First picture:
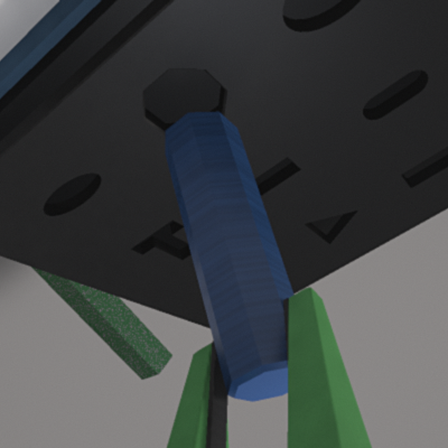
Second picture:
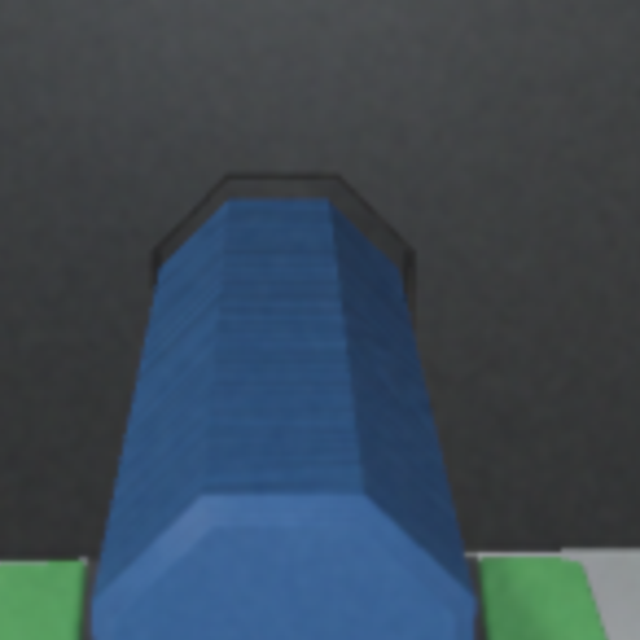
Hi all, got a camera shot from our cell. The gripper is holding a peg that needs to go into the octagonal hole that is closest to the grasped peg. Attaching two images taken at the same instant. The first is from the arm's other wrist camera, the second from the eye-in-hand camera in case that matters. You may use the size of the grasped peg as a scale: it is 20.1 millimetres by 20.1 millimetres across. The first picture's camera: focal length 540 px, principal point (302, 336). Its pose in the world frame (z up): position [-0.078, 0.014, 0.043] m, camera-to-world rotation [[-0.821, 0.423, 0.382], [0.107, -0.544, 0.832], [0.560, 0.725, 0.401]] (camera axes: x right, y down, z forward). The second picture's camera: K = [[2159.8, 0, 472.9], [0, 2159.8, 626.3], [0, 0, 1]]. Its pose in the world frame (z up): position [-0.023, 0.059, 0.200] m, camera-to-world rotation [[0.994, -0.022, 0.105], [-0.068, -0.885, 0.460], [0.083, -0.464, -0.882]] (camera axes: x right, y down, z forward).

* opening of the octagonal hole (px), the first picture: (185, 105)
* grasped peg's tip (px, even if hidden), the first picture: (200, 137)
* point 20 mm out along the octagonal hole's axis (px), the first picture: (199, 157)
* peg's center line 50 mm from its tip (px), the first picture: (244, 284)
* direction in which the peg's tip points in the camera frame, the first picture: [-0.29, -0.87, 0.39]
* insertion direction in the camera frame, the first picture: [-0.28, -0.88, 0.38]
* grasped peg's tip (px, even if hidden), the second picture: (280, 314)
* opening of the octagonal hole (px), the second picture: (285, 304)
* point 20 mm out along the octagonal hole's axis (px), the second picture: (291, 364)
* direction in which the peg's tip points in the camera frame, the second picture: [-0.09, -0.39, 0.92]
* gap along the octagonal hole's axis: 11.8 mm
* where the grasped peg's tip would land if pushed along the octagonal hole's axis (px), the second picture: (277, 281)
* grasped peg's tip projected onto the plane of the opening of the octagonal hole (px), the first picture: (192, 108)
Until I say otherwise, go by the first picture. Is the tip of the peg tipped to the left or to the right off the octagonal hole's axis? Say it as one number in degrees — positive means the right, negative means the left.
-1
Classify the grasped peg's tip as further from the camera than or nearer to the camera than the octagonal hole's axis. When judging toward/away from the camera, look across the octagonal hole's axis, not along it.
further
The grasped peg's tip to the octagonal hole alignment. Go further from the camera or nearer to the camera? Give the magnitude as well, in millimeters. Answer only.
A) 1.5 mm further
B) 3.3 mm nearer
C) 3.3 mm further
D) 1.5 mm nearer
D
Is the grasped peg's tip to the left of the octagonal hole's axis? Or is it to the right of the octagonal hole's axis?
right
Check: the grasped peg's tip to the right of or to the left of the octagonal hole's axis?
right
